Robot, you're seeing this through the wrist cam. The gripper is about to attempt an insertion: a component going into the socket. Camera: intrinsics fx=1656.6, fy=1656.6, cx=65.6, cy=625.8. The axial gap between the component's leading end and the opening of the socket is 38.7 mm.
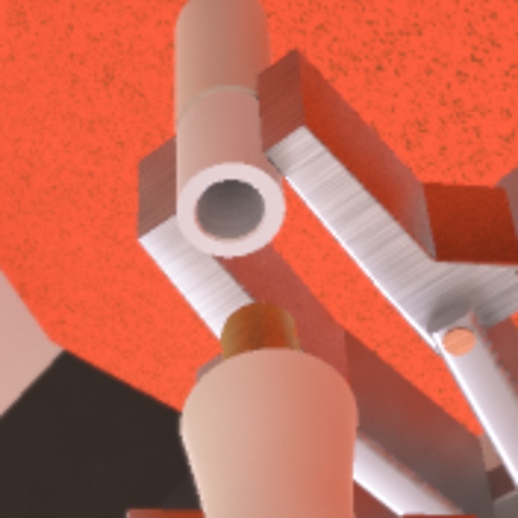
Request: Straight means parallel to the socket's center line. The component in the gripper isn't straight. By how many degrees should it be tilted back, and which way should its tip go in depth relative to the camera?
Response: 4°, tip toward the camera
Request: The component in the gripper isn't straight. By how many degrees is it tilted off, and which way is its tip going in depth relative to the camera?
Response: 4°, tip away from the camera
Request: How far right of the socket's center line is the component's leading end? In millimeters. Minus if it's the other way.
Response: +2.6
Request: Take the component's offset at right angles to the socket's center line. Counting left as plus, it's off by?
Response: -2.6 mm
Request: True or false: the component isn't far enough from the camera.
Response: True
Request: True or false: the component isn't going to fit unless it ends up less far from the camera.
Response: False
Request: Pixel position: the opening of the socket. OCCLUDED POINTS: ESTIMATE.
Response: (230, 211)
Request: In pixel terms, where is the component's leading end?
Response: (258, 333)
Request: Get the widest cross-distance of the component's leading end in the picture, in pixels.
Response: 73 px
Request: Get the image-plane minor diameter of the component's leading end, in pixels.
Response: 61 px
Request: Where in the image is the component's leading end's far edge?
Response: (260, 363)
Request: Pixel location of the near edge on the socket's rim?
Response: (228, 181)
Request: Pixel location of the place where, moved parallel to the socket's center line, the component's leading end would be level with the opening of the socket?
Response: (247, 147)
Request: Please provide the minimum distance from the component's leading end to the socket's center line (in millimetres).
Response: 9.4 mm
